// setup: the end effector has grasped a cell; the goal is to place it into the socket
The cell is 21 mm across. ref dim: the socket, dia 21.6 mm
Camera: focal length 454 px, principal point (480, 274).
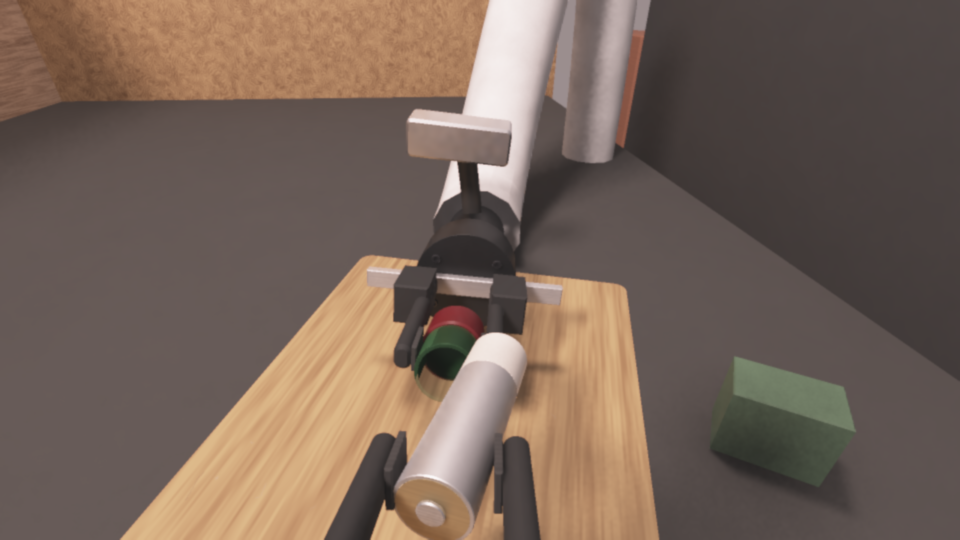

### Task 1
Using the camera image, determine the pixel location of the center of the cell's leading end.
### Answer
(499, 357)

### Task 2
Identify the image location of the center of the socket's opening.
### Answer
(445, 373)

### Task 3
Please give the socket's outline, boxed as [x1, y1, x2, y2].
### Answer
[417, 347, 473, 399]

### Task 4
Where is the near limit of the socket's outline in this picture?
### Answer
(448, 347)

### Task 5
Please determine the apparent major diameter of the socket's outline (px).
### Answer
56 px

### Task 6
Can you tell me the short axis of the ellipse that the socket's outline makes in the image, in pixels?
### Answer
52 px

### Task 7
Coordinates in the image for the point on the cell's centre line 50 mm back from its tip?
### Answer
(458, 451)

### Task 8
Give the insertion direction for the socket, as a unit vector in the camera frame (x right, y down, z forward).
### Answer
[0.04, -0.20, 0.98]

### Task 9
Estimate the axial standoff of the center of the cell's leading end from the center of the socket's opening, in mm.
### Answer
3.6 mm

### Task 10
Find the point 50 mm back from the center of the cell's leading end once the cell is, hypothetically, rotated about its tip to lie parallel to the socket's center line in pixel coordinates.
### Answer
(500, 428)

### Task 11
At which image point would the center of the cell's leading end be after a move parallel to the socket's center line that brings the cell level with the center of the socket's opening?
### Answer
(499, 353)

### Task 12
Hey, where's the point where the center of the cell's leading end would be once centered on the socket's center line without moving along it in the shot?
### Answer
(444, 377)

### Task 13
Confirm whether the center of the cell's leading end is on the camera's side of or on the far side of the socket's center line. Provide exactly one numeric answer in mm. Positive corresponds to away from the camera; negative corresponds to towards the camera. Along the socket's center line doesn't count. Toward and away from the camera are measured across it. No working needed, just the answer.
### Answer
-11.2

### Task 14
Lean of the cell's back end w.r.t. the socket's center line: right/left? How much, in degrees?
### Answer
left, 11.9°

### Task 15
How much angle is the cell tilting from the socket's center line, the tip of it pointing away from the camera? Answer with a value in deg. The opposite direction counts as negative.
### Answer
-11.8

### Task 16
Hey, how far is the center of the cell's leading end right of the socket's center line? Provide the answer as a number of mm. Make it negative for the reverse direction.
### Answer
19.6

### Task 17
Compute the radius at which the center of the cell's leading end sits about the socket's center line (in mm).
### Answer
22.5 mm
